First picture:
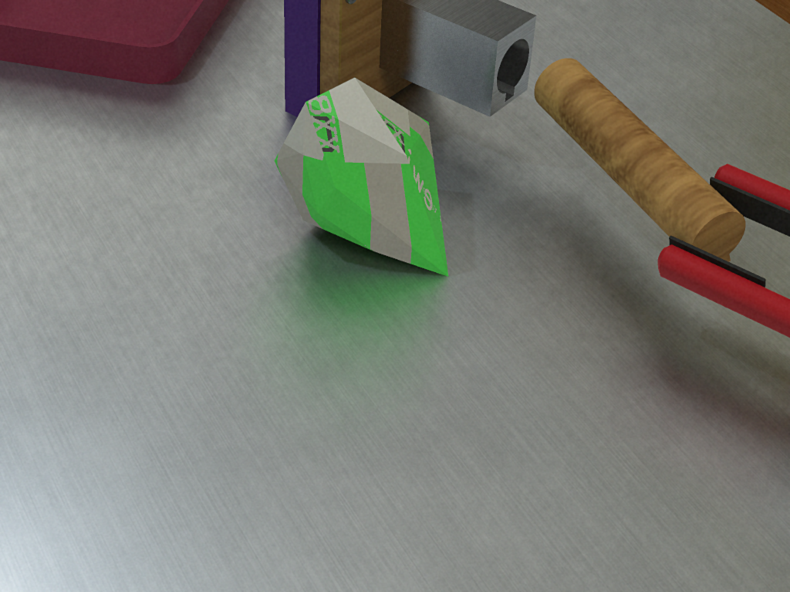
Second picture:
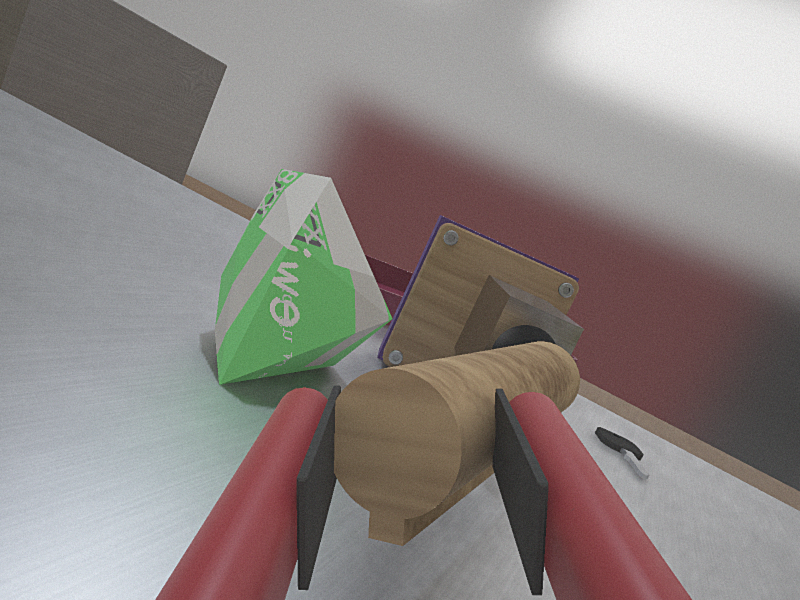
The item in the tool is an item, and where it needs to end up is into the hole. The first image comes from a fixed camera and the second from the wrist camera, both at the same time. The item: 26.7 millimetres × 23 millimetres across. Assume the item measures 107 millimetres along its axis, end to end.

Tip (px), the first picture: [559, 83]
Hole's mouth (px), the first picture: [513, 66]
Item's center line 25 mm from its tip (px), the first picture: [592, 116]
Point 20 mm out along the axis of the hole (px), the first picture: [554, 83]
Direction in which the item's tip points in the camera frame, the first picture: [-0.44, -0.61, 0.66]
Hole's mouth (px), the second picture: [524, 358]
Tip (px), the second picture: [541, 378]
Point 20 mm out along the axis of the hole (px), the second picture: [536, 374]
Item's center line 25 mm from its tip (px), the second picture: [521, 387]
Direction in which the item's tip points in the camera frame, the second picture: [0.42, 0.02, 0.91]
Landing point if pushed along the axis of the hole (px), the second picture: [528, 361]
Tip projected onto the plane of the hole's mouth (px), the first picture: [515, 65]
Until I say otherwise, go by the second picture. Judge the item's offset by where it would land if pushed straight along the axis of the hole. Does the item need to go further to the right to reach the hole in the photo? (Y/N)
N
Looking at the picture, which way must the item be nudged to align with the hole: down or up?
Up
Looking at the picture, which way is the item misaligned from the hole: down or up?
Down
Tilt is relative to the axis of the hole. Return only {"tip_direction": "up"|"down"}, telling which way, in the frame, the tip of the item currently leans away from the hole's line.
{"tip_direction": "down"}
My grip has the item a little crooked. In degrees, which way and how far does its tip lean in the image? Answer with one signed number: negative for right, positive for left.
-24.1°
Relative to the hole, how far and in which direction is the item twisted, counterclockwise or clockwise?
It's twisted 23.3° counterclockwise.
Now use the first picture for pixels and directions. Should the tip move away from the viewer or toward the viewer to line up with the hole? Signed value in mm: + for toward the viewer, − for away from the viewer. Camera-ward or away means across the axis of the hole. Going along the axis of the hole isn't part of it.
+1.6
